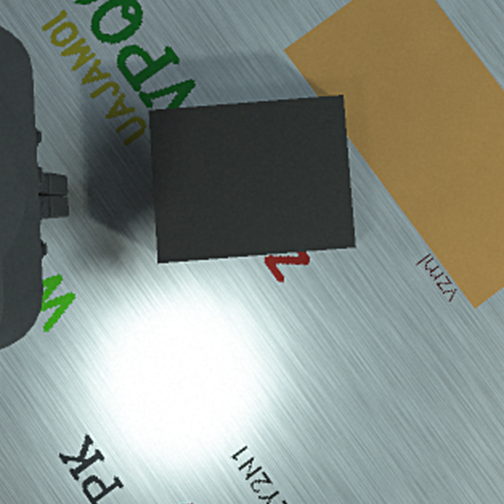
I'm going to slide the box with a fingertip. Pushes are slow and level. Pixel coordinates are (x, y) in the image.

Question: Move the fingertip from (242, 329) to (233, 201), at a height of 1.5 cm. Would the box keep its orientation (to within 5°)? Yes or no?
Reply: No

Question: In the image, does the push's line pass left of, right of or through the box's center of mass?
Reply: Left of it
